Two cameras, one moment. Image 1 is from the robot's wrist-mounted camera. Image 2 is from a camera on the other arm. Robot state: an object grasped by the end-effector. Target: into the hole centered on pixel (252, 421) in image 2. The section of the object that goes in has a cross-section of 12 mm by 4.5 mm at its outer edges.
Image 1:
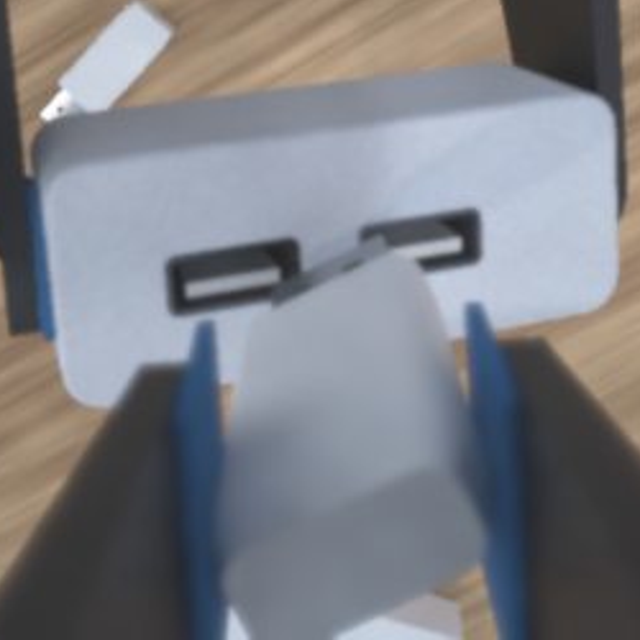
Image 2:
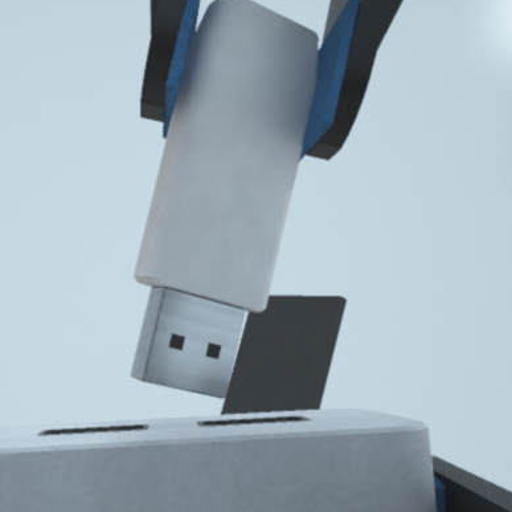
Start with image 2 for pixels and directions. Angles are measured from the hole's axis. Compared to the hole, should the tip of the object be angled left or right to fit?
Right.
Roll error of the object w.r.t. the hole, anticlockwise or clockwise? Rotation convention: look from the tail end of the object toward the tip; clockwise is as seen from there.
anticlockwise
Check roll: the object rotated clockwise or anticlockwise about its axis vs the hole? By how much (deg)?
anticlockwise, 23°
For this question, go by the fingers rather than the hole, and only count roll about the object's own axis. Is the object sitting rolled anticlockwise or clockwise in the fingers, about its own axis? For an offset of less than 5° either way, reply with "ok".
anticlockwise
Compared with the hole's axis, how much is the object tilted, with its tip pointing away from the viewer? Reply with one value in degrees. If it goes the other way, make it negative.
0
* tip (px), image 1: (336, 279)
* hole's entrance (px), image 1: (234, 277)
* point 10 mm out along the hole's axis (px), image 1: (259, 312)
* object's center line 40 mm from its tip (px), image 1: (349, 483)
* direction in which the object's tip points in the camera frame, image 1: [-0.02, -0.12, 0.99]
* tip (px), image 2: (177, 388)
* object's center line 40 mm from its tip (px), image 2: (247, 90)
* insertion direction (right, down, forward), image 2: [0.06, 0.99, -0.09]
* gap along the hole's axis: 4.7 mm
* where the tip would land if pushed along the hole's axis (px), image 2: (179, 425)
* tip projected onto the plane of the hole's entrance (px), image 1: (322, 264)
